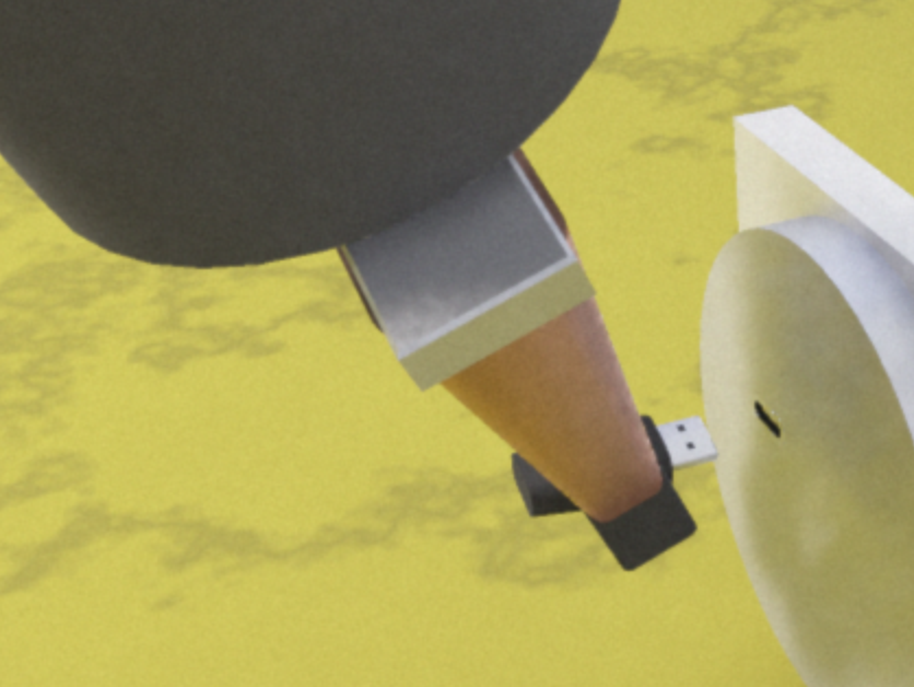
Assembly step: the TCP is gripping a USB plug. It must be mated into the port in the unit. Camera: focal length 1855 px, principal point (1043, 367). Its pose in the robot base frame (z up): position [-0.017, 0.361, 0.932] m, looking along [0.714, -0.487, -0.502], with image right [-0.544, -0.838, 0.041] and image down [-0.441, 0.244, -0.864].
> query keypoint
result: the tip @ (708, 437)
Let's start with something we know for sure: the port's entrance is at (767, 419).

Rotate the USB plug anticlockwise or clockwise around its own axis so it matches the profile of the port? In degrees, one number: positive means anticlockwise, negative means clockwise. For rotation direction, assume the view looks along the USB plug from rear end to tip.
14
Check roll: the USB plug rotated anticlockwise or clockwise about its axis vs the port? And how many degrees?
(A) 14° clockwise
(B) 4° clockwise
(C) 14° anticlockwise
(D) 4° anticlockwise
A
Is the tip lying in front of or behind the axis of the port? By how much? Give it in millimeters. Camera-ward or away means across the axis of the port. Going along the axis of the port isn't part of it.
0.7 mm behind
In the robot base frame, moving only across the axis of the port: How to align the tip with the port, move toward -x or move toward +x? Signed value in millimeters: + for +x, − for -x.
-0.5
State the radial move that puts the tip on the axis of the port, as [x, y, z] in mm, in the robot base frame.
[-0.5, 0.0, 0.6]
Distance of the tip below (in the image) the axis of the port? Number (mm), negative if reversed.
0.2
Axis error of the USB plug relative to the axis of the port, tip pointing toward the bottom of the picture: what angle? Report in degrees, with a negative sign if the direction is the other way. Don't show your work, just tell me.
1
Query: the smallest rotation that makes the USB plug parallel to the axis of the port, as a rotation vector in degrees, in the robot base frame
[1, 0, 4]
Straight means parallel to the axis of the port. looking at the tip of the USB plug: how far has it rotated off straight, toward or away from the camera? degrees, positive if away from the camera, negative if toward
-4°
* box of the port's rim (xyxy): [754, 400, 781, 438]
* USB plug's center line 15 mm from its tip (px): (604, 464)
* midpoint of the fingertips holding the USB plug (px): (620, 478)
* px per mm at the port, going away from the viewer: 2.5
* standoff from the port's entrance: 9.1 mm
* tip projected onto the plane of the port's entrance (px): (766, 421)
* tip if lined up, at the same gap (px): (709, 435)
